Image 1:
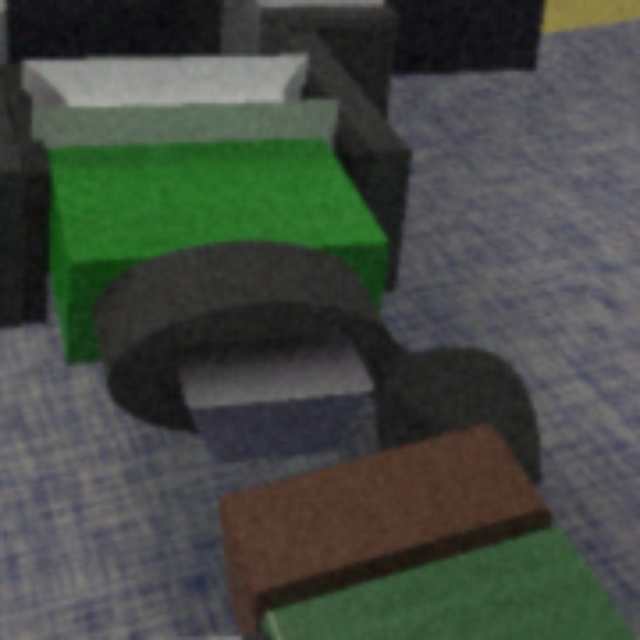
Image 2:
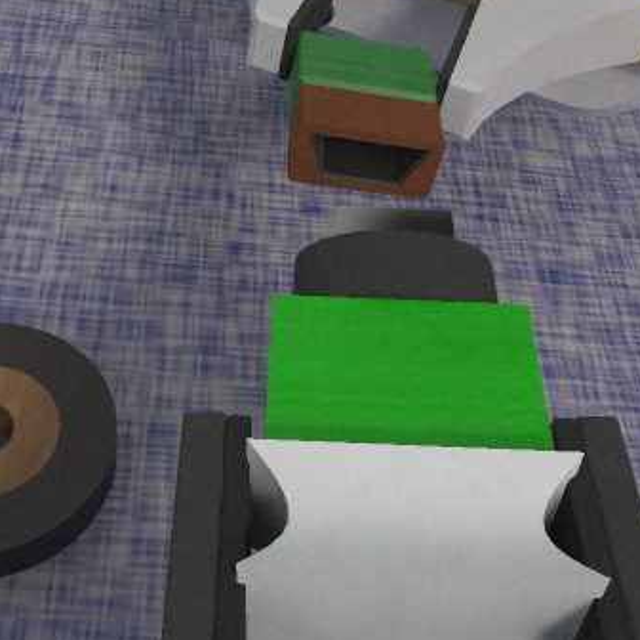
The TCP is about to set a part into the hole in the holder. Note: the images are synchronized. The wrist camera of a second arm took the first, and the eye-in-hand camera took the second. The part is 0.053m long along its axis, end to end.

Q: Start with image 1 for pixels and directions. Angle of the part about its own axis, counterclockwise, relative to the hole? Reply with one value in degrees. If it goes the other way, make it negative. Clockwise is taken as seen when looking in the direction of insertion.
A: 9
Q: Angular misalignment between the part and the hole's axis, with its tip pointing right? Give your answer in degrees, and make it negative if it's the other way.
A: -2
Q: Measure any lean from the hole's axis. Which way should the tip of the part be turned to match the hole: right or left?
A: Right
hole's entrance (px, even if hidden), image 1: (364, 516)
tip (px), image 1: (280, 428)
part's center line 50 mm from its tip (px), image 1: (170, 148)
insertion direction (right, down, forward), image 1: [0.33, 0.32, -0.89]
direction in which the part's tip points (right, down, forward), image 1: [0.29, 0.33, -0.90]
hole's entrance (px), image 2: (365, 162)
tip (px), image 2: (391, 223)
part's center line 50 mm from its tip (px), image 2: (410, 590)
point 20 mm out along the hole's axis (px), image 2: (374, 267)
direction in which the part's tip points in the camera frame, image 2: [0.03, -0.70, 0.71]
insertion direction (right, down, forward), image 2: [0.00, -0.71, 0.70]
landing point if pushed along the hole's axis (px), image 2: (385, 166)
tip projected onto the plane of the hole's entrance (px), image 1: (326, 528)
